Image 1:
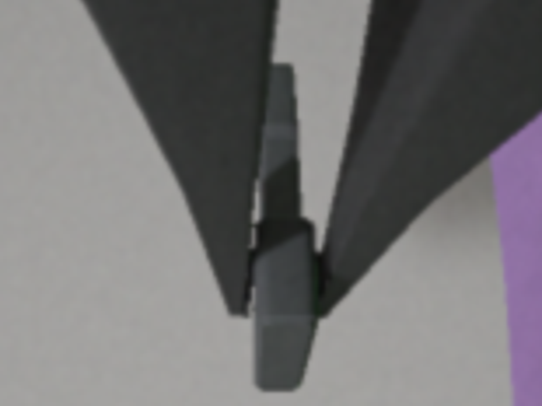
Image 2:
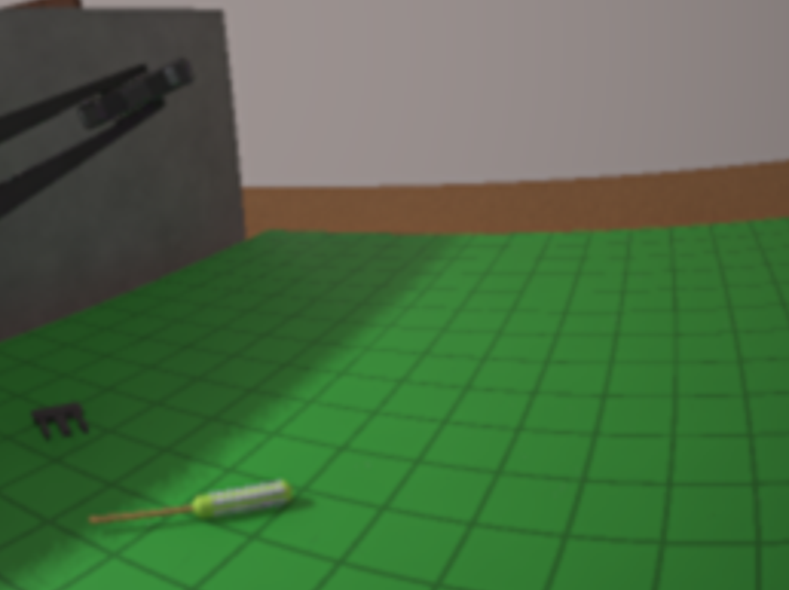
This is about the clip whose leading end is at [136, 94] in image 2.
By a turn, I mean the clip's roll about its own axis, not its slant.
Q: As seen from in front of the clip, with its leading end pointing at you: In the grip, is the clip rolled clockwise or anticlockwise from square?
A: Clockwise
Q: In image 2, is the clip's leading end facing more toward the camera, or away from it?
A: Toward
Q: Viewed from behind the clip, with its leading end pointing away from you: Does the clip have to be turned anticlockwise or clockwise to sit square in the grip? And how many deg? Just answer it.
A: Clockwise, 2°
